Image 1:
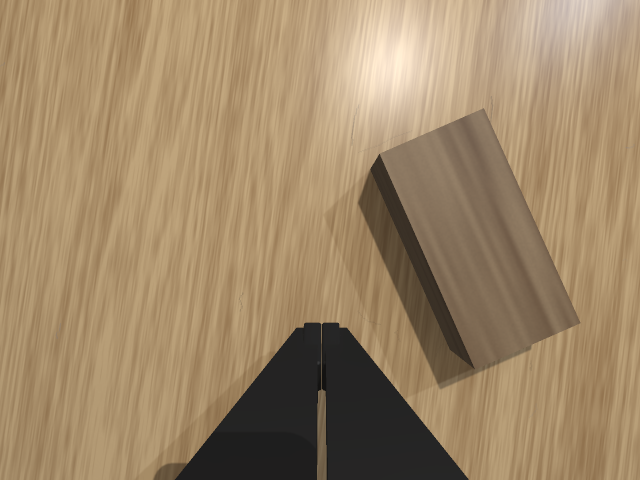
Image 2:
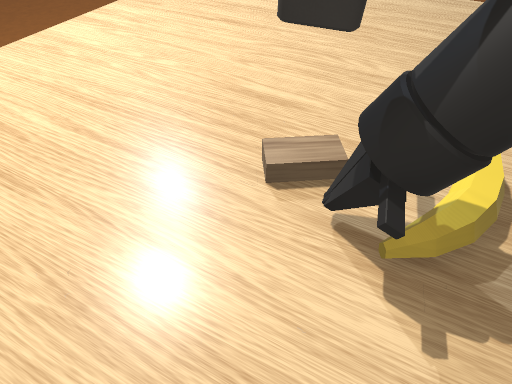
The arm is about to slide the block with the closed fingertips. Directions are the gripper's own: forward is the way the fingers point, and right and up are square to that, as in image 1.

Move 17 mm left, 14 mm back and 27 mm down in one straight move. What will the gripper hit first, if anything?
Nothing

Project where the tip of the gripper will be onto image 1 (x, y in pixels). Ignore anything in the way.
[264, 434]

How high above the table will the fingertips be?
15 mm
